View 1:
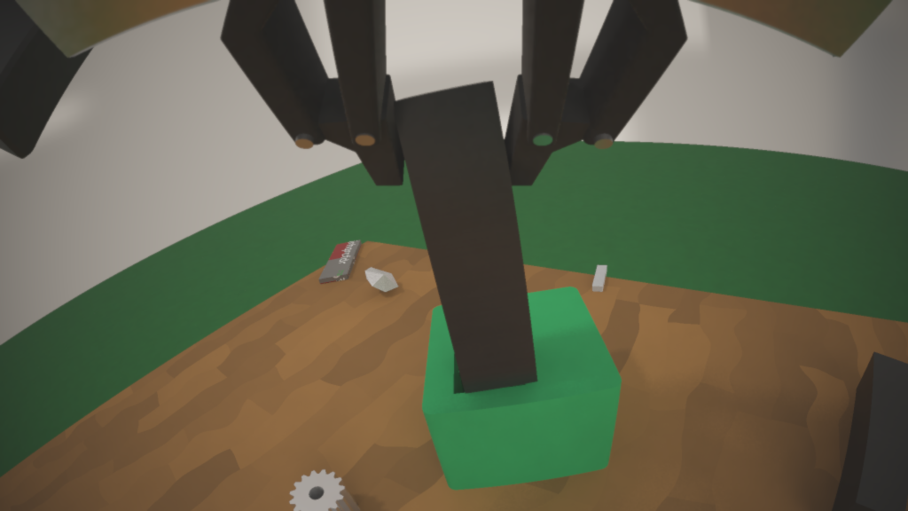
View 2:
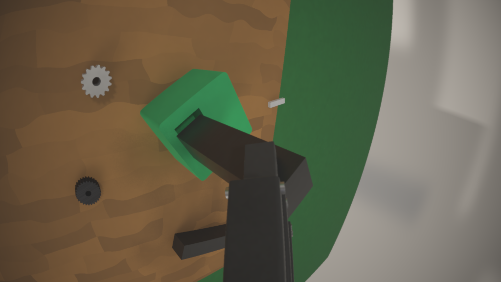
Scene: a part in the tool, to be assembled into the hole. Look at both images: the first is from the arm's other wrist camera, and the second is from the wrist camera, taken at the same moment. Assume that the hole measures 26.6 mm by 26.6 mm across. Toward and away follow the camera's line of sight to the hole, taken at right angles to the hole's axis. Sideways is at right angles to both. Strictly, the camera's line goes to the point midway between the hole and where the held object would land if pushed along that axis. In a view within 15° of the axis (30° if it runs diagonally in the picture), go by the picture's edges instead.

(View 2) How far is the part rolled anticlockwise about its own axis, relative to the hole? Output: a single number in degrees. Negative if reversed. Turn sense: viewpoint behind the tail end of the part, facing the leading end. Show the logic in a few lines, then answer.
Across its leading end, its midline runs from (185, 147) to (207, 125)
Matched to the hole, that would run from (184, 147) to (207, 125)
So it's rolled about 1° anticlockwise
Answer: 1
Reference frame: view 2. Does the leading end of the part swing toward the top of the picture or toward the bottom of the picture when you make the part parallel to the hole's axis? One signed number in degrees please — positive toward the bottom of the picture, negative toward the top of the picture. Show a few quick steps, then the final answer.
Leading end at (196, 136)
50 mm back along its center line: (234, 157)
If it were straight, that would be at (235, 159)
The difference has a component of 0.2 px toward the top of the picture
At about 1.53 px/mm, that's 0.2 / 1.53 = 0.1 mm
Its tail end leans asin(0.1 / 50) = 0° that way
Answer: 0
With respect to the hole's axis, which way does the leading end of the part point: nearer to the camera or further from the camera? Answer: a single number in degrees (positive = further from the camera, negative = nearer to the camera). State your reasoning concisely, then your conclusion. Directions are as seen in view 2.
If it were straight, the part would be seen about 36° from end-on
It's seen about 34° from end-on
Its tail end leans 36 - 34 = 2° nearer to the camera, so its leading end points further from the camera
Answer: 2
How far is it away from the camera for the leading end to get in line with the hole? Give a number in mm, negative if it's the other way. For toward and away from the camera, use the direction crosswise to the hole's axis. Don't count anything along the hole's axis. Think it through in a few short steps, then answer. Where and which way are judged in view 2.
View 2: leading end at (196, 136), hole at (194, 130)
View 1: leading end at (498, 364), hole at (487, 366)
Let g be the gap along the axis, d the offset away from view 2's camera, and s the offset downward in view 2
s ≈ 3.6 mm
In view 2 it looks 3.9 mm out along the axis: 0.57 g + 0.82 d - 0.01 s = 3.9
In view 1 it looks 4.2 mm across the axis (right is positive): 0.95 d + 0.33 s = 4.2
Solving: g = 2.3 mm, d = 3.2 mm
Answer: -3.2
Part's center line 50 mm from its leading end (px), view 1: (475, 246)
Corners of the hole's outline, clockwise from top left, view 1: (454, 349), (517, 341), (525, 384), (453, 393)
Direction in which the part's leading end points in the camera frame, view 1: [0.20, 0.89, 0.42]
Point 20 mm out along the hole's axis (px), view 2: (207, 137)
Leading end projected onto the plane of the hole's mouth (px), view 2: (195, 135)
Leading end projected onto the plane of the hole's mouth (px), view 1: (498, 368)
